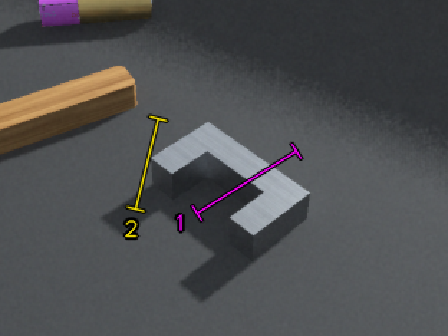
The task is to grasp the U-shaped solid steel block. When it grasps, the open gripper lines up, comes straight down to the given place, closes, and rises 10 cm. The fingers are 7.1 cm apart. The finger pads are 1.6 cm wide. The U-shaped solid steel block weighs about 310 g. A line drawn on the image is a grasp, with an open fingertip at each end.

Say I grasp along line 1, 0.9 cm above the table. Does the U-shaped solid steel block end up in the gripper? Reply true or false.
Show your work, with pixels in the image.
Open fingertips: (197, 213) and (296, 151)
Way in: clear.
The fingers overlap it by 1.1 cm from their tips.
Width at the pads: 1.6 cm
Once gripped, the pads press on it head-on.
Weight: about 310 g
Center of mass: (234, 184), 0.9 cm horizontally from the middle of where it's gripped
The pads can hold that.
Answer: true
